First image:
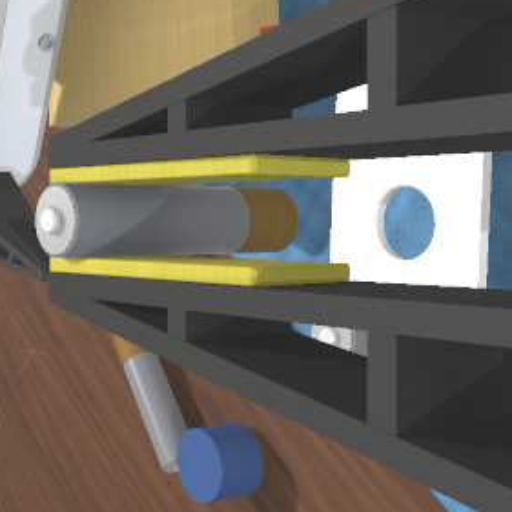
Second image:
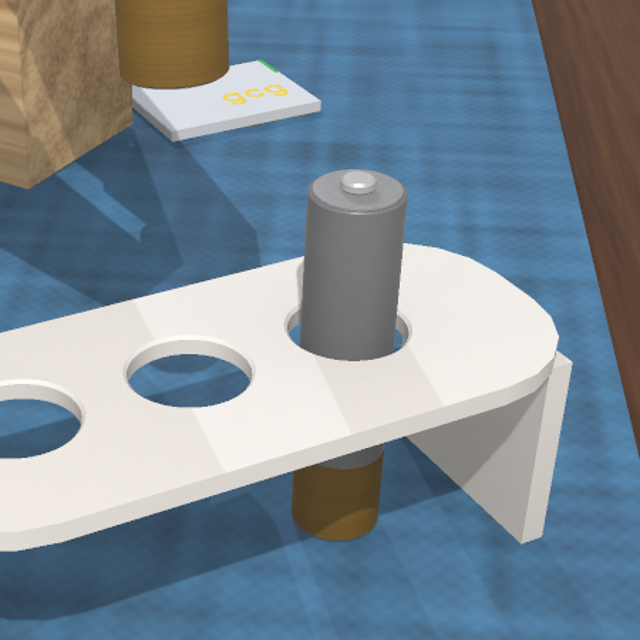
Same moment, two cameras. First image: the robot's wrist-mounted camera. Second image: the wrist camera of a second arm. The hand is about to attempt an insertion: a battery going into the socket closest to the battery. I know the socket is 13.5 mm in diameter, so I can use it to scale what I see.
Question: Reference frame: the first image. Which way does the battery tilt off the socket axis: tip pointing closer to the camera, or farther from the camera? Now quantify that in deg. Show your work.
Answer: If it were straight, the battery would be seen about 48° from end-on
It's seen about 43° from end-on
Its rear end leans 48 - 43 = 5° closer to the camera, so its tip points farther from the camera
Final answer: 5° farther
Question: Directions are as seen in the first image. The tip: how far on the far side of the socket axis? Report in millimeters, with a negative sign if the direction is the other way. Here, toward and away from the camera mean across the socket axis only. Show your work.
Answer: The first image: tip at [275, 220], socket at [403, 223]
The second image: tip at [174, 74], socket at [189, 369]
Let g be the gap along the axis, d the offset away from the first image's camera, and s the offset downward in the first image
s ≈ -0.4 mm
In the first image it looks 19.8 mm out along the axis: 0.66 g + 0.75 d = 19.8
In the second image it looks 28.2 mm out along the axis: 0.84 g - 0.48 d + 0.27 s = 28.2
Solving: g = 32.5 mm, d = -2.2 mm
Final answer: -2.2
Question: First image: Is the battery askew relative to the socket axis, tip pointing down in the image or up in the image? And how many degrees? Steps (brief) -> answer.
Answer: Tip at [275, 220]
30 mm back along its center line: [133, 220]
If it were straight, that would be at [122, 219]
The difference has a component of 0.6 px down in the image
At about 6.81 px/mm, that's 0.6 / 6.81 = 0.1 mm
Its rear end leans asin(0.1 / 30) = 0° that way
Final answer: 0°
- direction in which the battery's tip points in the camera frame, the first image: [0.82, 0.00, 0.58]
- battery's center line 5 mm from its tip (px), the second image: [172, 22]
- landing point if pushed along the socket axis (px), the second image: [176, 361]
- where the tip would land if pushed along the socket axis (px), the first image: [412, 220]
